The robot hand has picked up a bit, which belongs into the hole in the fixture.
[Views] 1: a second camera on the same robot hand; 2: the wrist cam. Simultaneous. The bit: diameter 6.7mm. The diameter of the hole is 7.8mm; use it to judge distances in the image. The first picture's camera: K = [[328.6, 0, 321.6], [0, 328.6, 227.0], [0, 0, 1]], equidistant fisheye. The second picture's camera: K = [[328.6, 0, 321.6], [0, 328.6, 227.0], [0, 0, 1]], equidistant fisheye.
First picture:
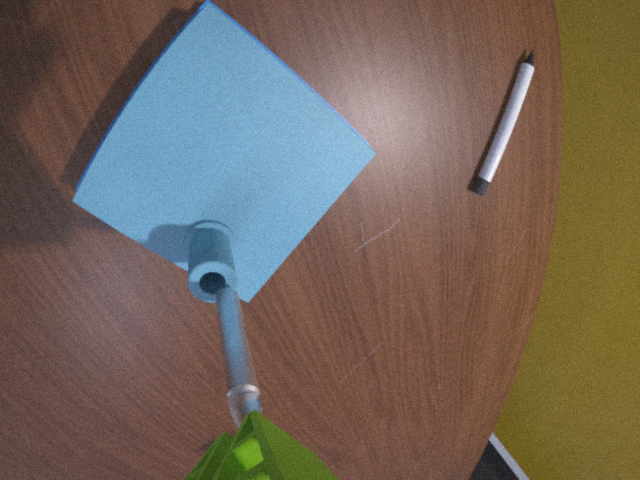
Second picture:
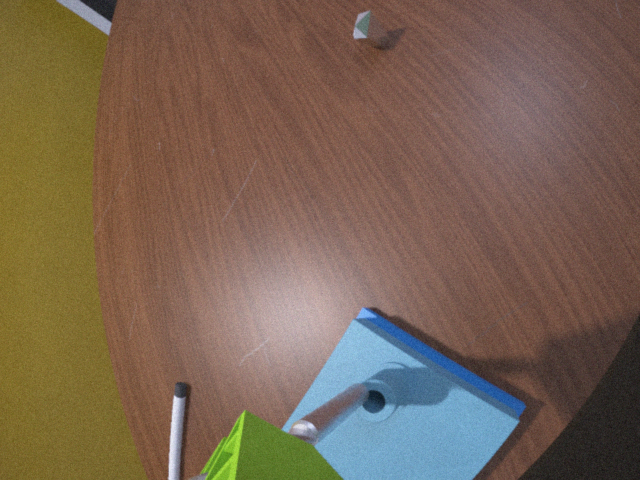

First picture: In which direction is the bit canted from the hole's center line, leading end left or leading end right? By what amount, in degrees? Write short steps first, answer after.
Leading end at (226, 296)
30 mm back along its center line: (239, 375)
If it were straight, that would be at (241, 378)
The difference has a component of 1.1 px left
At about 4.64 px/mm, that's 1.1 / 4.64 = 0.2 mm
Its back end leans asin(0.2 / 30) = 0° that way
Final answer: 0°

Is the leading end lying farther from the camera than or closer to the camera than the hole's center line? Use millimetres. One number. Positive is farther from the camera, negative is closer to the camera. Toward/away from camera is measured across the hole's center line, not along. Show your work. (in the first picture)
The first picture: leading end at (226, 296), hole at (212, 283)
The second picture: leading end at (358, 392), hole at (373, 401)
Let g be the gap along the axis, d the offset away from the first picture's camera, and s the offset to the right in the first picture
s ≈ 3.6 mm
In the first picture it looks 3.9 mm out along the axis: 0.57 g + 0.82 d - 0.03 s = 3.9
In the second picture it looks 1.4 mm out along the axis: 0.39 g - 0.58 d + 0.72 s = 1.4
Solving: g = 2.1 mm, d = 3.4 mm
Final answer: 3.4

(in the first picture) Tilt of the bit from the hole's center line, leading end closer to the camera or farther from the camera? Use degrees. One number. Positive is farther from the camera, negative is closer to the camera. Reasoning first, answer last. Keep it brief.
Leading end at (226, 296)
30 mm back along its center line: (239, 375)
If it were straight, that would be at (241, 378)
The difference has a component of 3.1 px closer to the camera
At about 2.85 px/mm, that's 3.1 / 2.85 = 1.1 mm
Its back end leans asin(1.1 / 30) = 2° that way, so its leading end points farther from the camera
Final answer: 2
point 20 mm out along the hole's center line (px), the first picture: (217, 331)
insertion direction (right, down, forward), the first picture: [-0.32, -0.43, 0.84]
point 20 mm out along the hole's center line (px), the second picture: (349, 421)
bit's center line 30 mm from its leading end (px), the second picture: (315, 426)
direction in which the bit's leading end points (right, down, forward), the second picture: [0.42, 0.20, 0.89]
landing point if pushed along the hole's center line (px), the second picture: (361, 391)
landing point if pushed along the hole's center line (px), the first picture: (226, 291)

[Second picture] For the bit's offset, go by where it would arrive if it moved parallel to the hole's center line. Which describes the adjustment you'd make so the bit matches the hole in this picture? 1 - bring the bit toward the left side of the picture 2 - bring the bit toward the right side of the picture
2

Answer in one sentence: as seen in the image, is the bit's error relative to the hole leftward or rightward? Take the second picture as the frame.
Its error is leftward.
